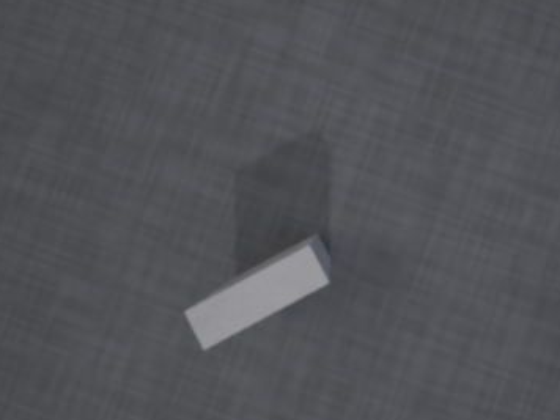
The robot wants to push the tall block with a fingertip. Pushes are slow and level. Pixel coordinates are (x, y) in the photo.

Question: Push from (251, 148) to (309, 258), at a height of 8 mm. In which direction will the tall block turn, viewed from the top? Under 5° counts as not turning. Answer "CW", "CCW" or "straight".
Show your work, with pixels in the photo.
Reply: In the photo, it goes mostly down.
The center of mass is at (272, 279). Projected to the push's height, it's at (281, 269).
The push's line passes right of the center of mass.
Pushing down, right of the center of mass, turns it clockwise.
Answer: CW
